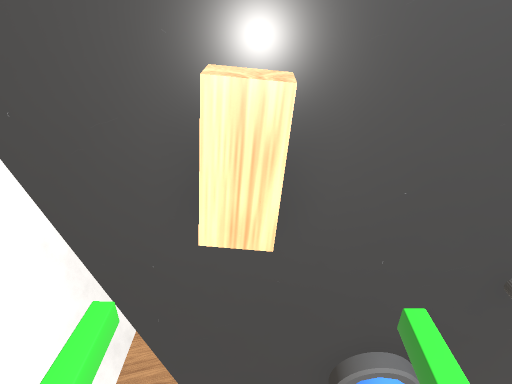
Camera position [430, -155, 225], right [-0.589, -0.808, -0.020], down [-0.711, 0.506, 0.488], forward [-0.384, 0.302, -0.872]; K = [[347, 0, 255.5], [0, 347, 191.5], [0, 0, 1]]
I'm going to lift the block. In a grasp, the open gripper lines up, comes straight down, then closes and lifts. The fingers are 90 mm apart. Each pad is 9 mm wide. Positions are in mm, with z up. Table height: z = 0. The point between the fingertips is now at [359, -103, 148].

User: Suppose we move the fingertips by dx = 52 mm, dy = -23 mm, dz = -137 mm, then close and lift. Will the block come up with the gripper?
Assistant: No.

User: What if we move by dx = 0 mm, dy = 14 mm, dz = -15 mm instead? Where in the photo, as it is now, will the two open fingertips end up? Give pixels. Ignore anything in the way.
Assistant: [105, 295] and [348, 300]

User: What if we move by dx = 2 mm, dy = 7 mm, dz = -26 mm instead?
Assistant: [126, 263] and [358, 268]
